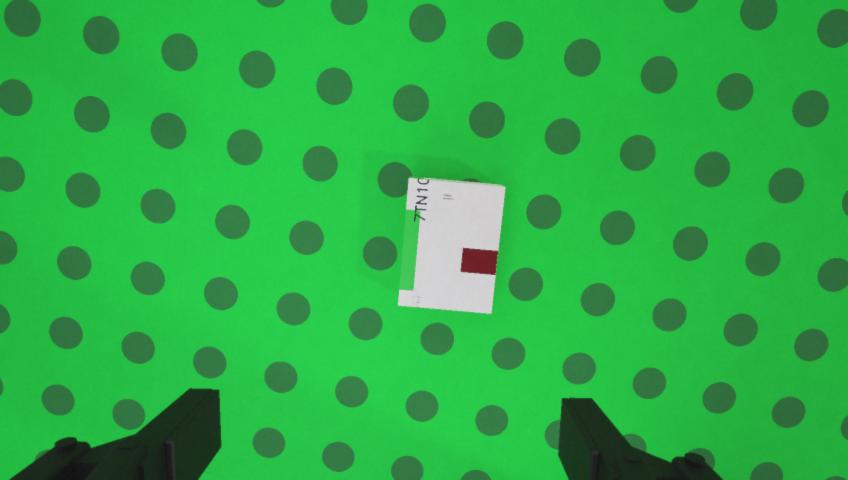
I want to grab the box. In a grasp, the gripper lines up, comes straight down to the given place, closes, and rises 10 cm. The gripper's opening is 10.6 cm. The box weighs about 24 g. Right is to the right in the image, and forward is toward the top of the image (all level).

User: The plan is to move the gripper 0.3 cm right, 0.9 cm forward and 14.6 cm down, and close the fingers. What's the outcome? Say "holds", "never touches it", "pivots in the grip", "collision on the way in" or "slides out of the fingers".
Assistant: holds

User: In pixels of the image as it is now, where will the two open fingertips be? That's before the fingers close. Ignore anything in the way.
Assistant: [320, 282] and [505, 286]
